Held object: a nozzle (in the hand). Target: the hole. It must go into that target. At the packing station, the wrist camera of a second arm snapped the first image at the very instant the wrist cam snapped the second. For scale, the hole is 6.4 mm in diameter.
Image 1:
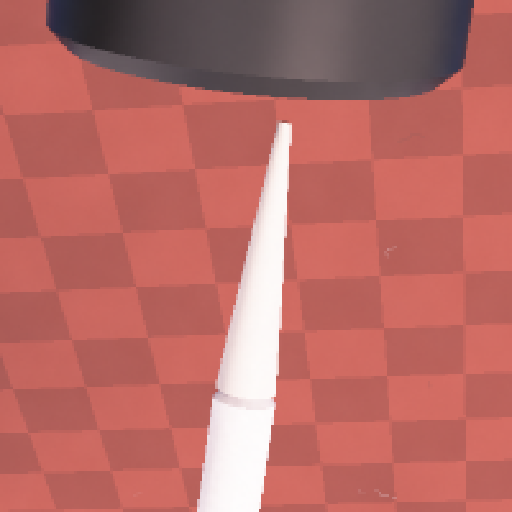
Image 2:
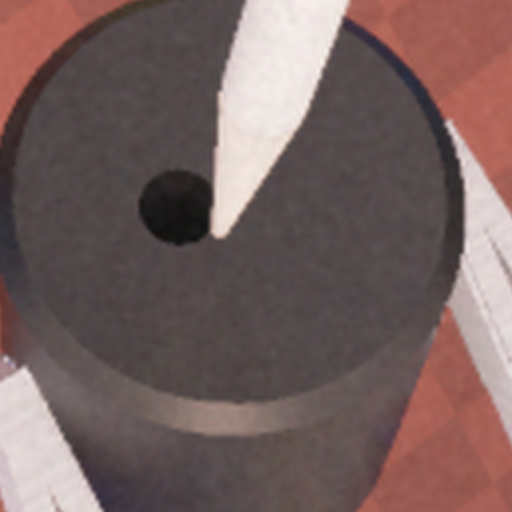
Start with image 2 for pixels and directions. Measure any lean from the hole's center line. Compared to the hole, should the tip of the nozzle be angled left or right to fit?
Right.

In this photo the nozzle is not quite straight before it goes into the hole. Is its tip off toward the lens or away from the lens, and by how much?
Away from the lens, 2°

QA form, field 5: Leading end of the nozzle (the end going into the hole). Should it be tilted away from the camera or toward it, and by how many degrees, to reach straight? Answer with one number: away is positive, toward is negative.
-2°

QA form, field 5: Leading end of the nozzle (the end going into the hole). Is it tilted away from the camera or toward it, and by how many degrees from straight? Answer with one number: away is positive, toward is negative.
2°

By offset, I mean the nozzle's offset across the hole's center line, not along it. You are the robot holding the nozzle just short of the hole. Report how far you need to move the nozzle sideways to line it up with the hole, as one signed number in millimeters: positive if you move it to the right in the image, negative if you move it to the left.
-3.4 mm

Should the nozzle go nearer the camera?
No

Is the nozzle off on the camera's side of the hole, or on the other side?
the camera's side
